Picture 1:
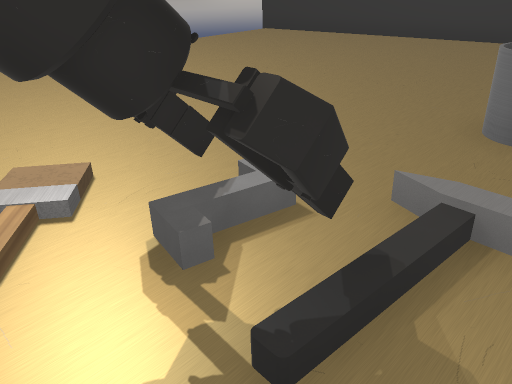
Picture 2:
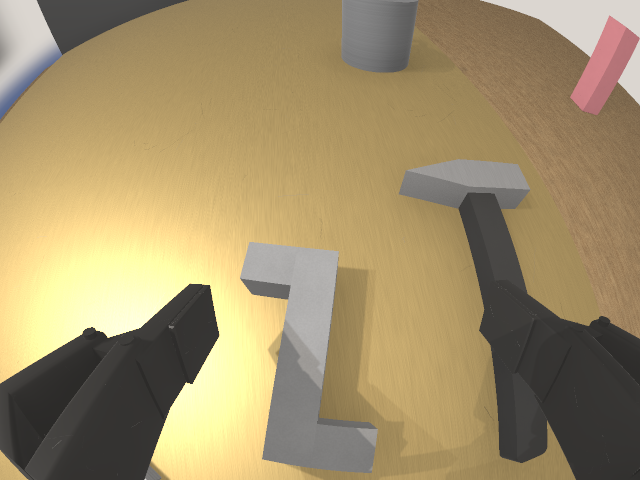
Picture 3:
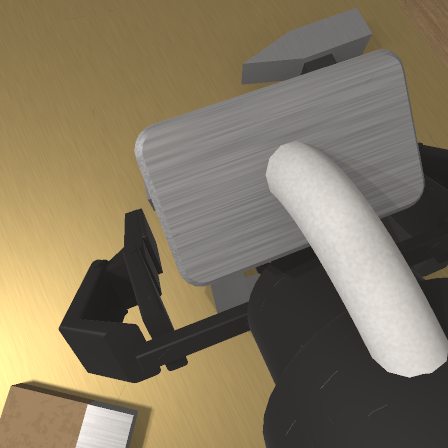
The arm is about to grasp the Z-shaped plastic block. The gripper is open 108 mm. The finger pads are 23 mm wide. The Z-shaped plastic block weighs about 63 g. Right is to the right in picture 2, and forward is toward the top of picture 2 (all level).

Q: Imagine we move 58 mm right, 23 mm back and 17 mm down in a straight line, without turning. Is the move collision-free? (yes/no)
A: no
